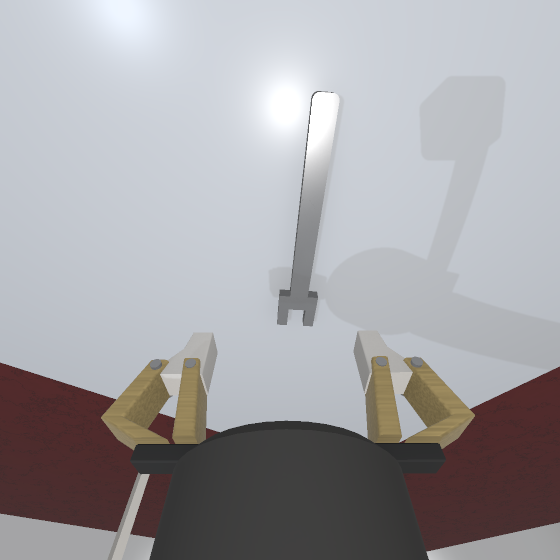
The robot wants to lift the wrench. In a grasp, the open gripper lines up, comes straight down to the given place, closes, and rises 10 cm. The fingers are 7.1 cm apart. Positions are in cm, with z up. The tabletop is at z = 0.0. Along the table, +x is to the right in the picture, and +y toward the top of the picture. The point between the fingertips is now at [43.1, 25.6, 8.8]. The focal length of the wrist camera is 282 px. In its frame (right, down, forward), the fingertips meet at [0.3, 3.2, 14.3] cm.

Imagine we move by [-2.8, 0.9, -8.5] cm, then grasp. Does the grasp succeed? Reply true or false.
false

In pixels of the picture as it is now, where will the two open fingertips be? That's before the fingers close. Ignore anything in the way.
[197, 245] and [294, 243]
